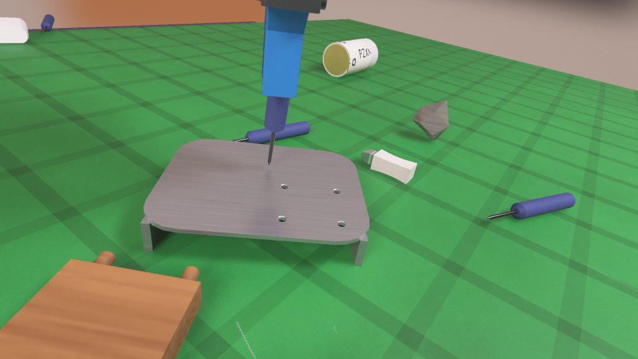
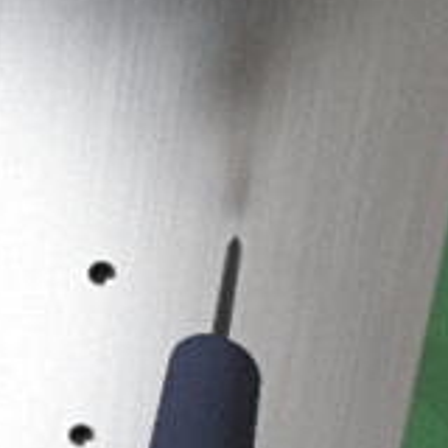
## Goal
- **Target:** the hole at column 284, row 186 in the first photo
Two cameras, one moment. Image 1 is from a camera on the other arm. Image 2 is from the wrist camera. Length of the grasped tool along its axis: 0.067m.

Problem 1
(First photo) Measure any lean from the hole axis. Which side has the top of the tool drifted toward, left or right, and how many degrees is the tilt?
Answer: Right, 3°
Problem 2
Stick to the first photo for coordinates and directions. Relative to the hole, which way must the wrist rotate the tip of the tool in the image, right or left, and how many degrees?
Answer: Right, 3 degrees
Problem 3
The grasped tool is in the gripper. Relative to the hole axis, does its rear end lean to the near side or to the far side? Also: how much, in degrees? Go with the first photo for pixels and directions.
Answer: Near side, 14 degrees
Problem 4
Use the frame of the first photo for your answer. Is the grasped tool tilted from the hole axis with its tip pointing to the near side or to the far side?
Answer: Far side
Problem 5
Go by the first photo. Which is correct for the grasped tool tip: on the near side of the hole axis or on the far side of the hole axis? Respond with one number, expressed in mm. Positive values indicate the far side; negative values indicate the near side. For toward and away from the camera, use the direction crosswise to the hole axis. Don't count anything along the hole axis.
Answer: 14.6
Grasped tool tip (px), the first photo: [268, 165]
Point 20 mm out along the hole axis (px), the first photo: [288, 144]
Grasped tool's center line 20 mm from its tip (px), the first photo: [273, 130]
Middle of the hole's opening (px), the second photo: [101, 273]
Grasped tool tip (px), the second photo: [236, 235]
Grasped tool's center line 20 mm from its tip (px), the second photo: [217, 352]
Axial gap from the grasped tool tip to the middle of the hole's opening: 1.6 mm
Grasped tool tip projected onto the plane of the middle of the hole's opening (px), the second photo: [234, 227]
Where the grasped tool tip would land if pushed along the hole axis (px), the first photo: [268, 168]
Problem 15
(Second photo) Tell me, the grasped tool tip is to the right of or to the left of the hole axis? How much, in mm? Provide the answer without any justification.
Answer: Right, 16.2 mm
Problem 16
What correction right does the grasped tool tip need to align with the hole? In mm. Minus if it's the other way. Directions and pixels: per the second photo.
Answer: -16.2
